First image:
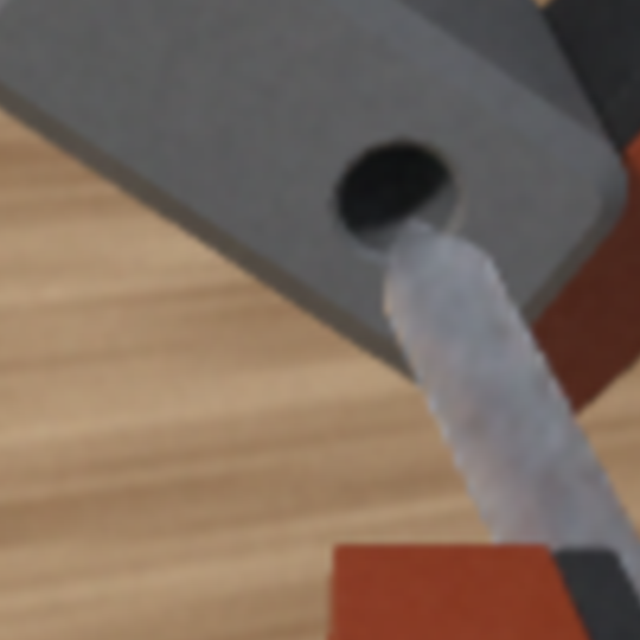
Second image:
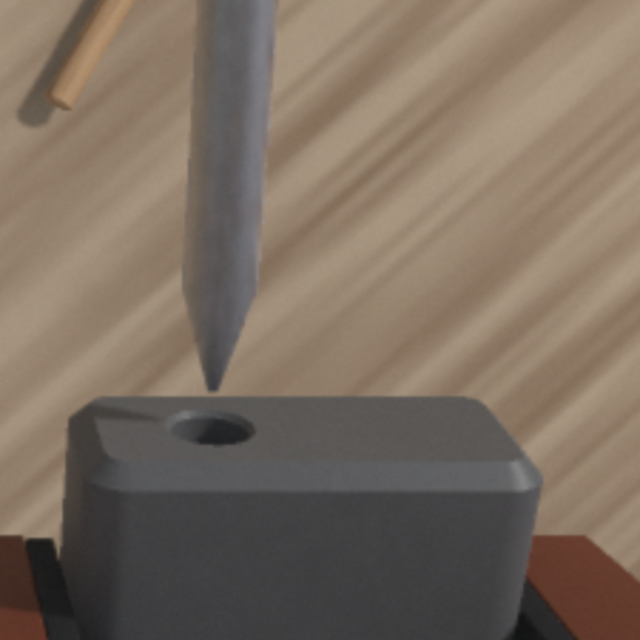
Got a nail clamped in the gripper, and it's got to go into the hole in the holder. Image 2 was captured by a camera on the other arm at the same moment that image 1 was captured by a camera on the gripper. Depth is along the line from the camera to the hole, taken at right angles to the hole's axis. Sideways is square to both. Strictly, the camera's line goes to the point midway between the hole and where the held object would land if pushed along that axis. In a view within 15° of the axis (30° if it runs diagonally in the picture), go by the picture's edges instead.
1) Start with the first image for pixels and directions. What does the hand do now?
Tilt the nail's rear end 2° to the left, pivoting on its tip. Then guide it straight in.
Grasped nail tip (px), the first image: [407, 227]
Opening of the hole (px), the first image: [399, 202]
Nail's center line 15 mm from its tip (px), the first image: [481, 374]
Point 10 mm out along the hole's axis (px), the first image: [435, 295]
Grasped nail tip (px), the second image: [212, 390]
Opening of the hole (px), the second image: [210, 427]
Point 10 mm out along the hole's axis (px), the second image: [224, 279]
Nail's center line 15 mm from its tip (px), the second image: [227, 161]
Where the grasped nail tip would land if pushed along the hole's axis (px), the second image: [209, 426]
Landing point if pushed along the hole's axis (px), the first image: [399, 204]
